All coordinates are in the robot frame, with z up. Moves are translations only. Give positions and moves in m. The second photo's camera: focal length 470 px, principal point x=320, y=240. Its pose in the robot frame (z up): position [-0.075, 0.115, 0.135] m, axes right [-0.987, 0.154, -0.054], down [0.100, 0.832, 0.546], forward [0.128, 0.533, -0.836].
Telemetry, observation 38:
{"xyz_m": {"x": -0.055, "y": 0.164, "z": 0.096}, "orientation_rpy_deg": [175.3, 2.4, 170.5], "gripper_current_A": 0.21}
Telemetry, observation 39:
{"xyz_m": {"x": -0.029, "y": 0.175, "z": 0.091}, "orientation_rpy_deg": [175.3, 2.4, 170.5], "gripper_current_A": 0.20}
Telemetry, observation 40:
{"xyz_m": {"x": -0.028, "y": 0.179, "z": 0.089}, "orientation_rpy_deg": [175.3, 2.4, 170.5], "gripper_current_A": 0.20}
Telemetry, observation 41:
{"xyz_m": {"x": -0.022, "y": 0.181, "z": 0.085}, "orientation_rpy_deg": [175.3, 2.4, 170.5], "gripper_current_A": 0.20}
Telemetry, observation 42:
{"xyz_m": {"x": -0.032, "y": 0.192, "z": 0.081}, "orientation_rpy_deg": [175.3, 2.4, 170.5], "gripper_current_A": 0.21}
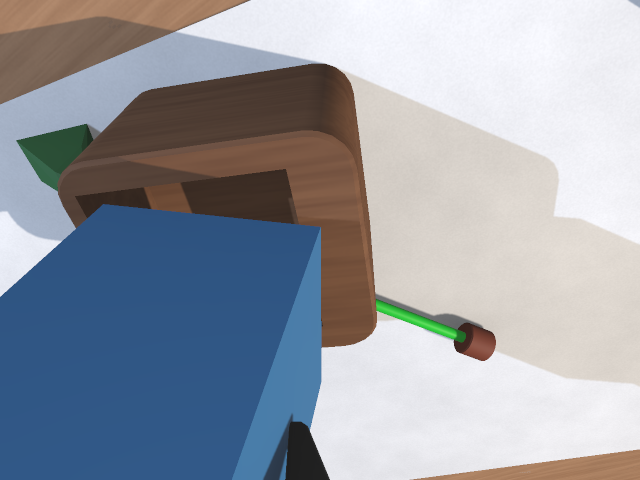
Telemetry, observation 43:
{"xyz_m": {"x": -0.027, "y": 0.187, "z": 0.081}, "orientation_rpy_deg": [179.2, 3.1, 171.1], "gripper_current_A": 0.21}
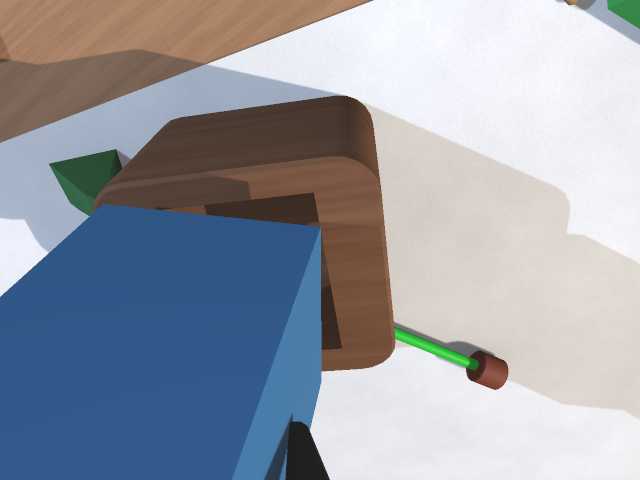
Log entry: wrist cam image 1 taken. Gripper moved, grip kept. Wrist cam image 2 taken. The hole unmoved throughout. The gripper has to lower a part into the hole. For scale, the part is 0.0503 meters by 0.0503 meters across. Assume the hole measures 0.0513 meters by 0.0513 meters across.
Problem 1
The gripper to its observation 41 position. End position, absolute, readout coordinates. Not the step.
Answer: {"x": -0.022, "y": 0.181, "z": 0.085}
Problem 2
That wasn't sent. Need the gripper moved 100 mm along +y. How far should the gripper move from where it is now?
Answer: {"x": 0.000, "y": 0.100, "z": 0.000}
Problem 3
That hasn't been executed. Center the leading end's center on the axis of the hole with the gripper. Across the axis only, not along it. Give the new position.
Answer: {"x": -0.028, "y": 0.190, "z": 0.081}
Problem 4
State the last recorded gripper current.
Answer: 0.21 A
